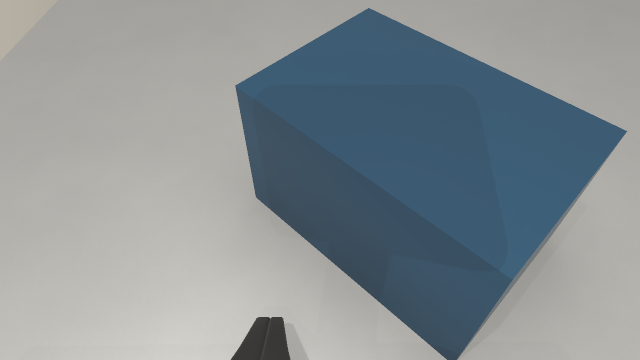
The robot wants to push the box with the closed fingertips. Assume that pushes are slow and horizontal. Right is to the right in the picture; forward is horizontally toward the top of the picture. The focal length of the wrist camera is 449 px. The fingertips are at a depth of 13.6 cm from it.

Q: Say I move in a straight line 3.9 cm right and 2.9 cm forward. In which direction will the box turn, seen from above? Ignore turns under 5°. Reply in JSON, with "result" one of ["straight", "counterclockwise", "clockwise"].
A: {"result": "counterclockwise"}
